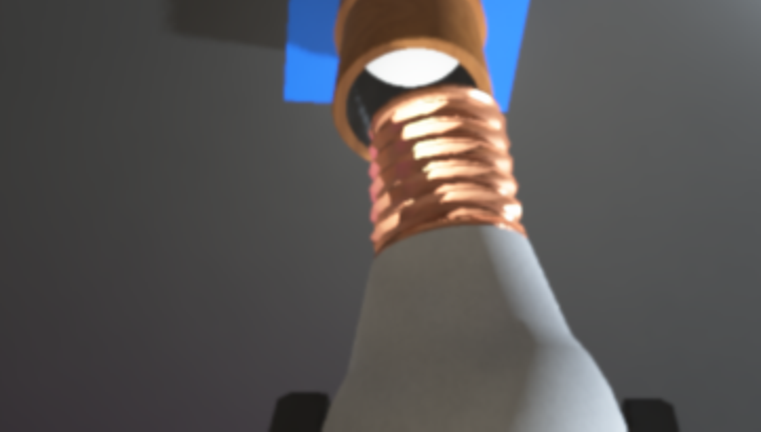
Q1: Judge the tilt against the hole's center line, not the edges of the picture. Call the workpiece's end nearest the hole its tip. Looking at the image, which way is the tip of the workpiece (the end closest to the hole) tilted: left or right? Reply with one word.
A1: left
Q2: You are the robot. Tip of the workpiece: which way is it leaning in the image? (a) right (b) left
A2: b
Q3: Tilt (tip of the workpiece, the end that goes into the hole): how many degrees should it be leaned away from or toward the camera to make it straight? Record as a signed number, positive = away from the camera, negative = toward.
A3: 20.5°
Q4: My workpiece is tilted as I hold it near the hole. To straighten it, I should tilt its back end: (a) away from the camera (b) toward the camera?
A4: b
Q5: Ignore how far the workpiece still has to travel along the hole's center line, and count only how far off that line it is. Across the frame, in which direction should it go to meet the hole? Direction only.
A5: left
